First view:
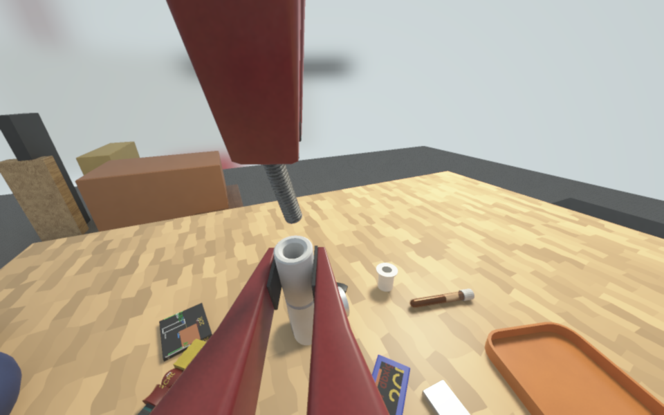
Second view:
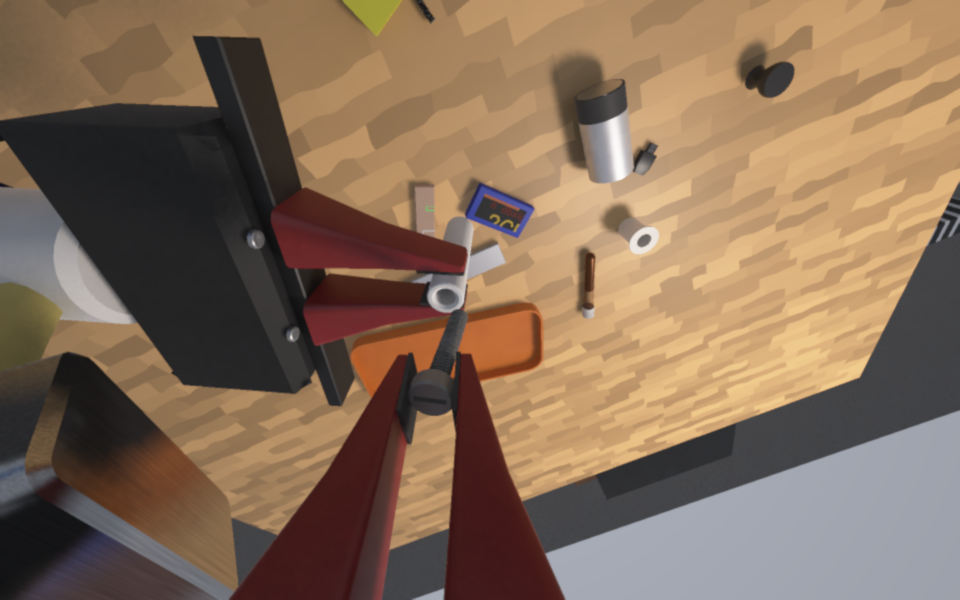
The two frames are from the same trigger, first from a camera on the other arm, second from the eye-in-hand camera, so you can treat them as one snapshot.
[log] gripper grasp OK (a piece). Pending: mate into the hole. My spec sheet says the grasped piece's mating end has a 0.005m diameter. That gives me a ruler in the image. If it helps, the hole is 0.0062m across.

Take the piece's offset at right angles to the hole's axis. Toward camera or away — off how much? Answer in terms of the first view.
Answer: 4.5 mm away from the camera.
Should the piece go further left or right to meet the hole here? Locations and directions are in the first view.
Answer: left
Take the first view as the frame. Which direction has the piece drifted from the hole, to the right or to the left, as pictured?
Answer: It has drifted to the right.
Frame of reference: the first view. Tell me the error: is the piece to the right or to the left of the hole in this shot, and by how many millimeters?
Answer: To the right, 1.6 millimeters
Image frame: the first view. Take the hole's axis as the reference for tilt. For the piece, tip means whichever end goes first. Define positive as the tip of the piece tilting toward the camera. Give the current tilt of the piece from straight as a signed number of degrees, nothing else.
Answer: -3
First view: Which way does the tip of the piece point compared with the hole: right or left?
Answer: Right
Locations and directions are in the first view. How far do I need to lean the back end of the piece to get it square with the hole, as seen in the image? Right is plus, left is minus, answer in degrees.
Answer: 8°
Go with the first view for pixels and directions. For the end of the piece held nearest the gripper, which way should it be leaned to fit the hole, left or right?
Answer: right
